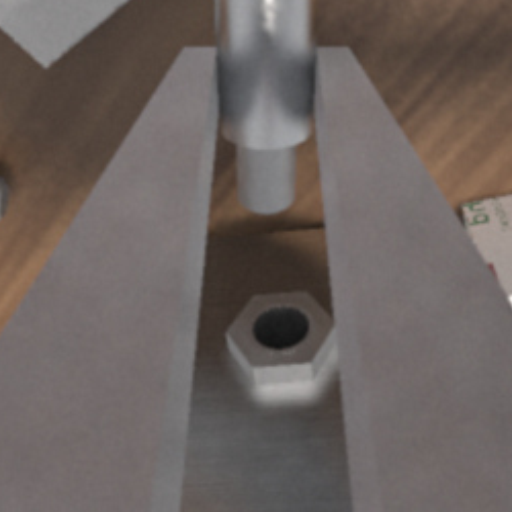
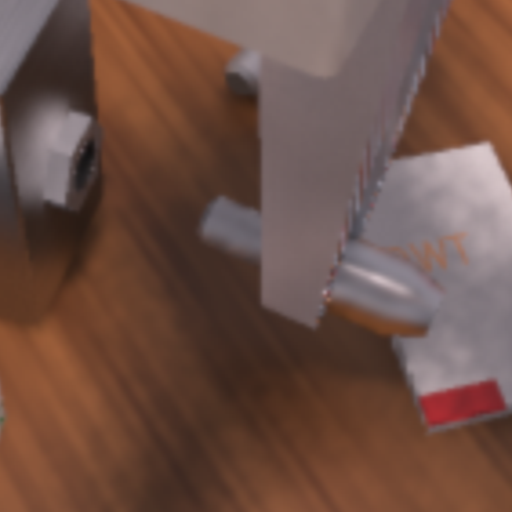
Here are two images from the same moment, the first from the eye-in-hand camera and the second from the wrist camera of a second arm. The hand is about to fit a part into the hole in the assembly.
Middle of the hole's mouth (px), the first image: (280, 327)
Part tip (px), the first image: (266, 202)
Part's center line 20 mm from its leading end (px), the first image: (266, 88)
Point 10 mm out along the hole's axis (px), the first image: (274, 282)
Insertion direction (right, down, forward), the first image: [0.11, 0.85, 0.51]
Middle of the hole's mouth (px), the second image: (84, 165)
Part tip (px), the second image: (205, 217)
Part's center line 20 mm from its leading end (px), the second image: (309, 261)
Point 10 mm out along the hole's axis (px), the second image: (138, 181)
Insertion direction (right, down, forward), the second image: [-0.95, -0.28, 0.12]
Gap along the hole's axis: 22.6 mm
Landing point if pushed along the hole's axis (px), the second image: (86, 181)
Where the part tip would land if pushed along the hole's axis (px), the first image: (281, 308)

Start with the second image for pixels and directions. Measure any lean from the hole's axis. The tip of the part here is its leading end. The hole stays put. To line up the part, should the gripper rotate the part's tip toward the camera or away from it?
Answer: Rotate the tip 2° toward the camera.

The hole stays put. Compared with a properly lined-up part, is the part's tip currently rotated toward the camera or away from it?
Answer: The tip is rotated 2° away from the camera.

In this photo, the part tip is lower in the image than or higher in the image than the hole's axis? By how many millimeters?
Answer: 2.7 mm lower

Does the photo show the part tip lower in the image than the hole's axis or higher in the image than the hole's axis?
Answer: Lower

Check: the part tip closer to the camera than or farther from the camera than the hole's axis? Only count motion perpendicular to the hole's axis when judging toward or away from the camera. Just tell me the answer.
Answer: Farther

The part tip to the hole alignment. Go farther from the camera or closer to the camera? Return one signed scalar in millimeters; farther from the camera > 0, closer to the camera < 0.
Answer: -3.5

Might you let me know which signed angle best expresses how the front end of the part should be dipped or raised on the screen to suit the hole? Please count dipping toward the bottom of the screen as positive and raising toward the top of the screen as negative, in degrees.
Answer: +6°

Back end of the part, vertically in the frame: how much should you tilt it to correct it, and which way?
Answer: 6°, up
